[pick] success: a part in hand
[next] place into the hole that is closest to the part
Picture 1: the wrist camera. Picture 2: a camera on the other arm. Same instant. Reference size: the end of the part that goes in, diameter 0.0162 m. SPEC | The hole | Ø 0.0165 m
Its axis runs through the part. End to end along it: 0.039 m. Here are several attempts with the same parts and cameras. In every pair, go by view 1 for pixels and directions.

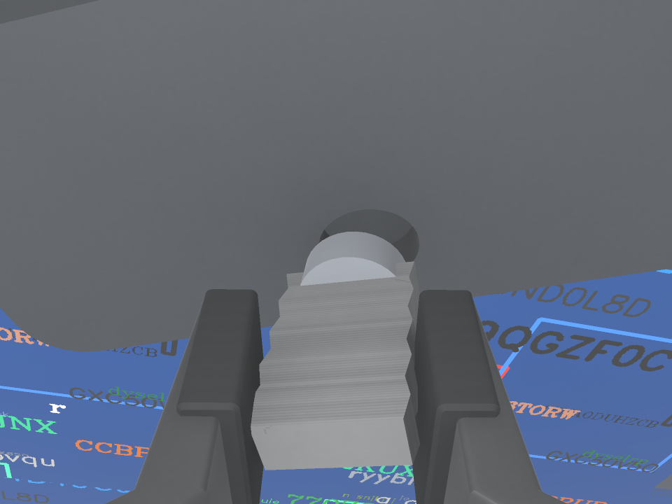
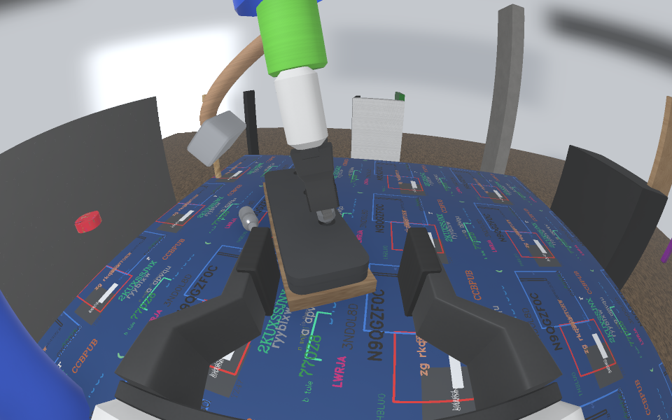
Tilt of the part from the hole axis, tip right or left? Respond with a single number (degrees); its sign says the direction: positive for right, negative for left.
6
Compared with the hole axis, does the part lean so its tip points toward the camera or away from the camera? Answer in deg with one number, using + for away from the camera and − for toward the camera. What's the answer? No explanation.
12
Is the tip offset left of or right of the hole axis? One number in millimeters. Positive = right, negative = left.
-2
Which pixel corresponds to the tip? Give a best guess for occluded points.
(359, 255)
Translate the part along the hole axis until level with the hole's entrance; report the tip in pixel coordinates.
(359, 251)
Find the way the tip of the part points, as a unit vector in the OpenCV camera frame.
[0.11, -0.56, 0.82]

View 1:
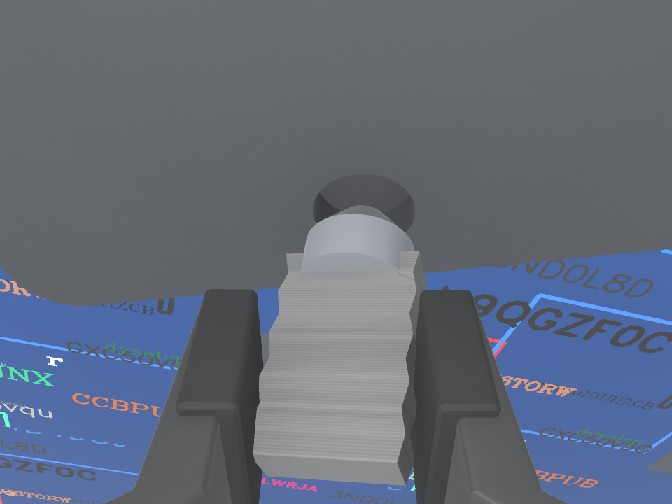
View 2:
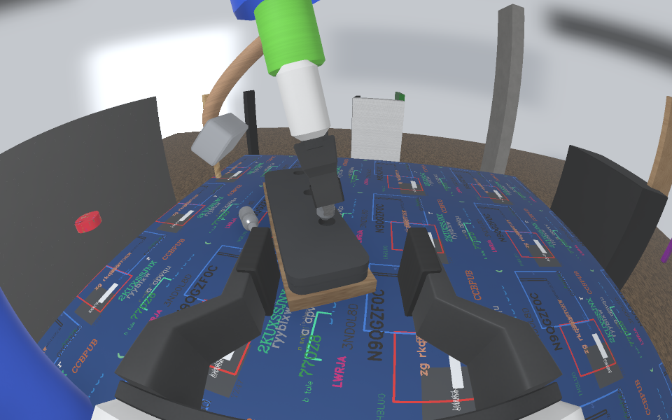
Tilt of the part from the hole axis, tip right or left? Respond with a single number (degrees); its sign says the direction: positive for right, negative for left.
5
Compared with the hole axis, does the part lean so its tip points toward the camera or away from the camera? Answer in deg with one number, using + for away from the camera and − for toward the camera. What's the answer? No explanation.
-5
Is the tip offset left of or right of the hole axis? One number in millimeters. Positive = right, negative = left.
0
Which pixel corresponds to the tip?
(364, 219)
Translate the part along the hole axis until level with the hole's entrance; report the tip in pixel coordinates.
(364, 204)
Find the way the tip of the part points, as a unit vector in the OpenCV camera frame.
[0.14, -0.80, 0.59]
